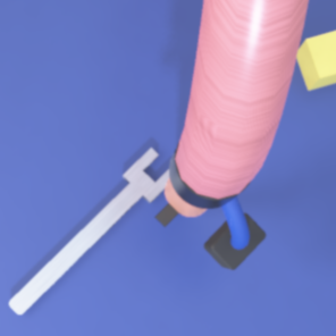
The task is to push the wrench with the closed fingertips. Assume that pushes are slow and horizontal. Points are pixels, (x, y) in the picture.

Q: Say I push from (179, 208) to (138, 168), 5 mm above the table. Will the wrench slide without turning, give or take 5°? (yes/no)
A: no
